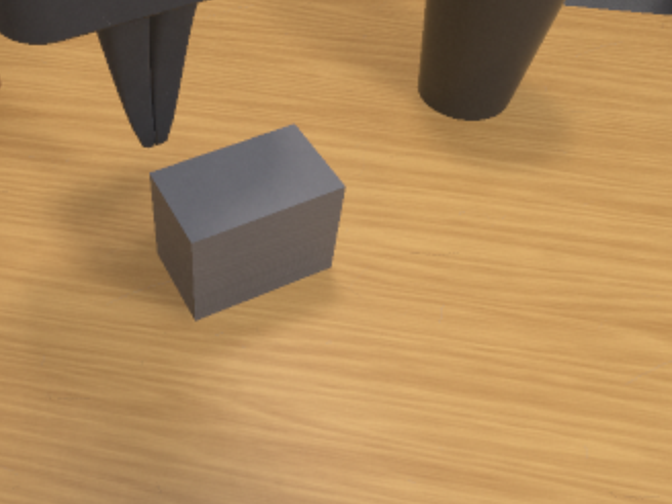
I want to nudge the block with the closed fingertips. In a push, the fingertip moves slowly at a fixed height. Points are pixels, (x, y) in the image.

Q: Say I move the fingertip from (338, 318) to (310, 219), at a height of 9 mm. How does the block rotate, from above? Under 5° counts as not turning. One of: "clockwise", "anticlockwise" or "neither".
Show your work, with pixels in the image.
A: In the image, it goes mostly up.
The center of mass is at (244, 222). Projected to the push's height, it's at (243, 250).
The push's line passes right of the center of mass.
Pushing up, right of the center of mass, turns it counterclockwise.
Answer: anticlockwise
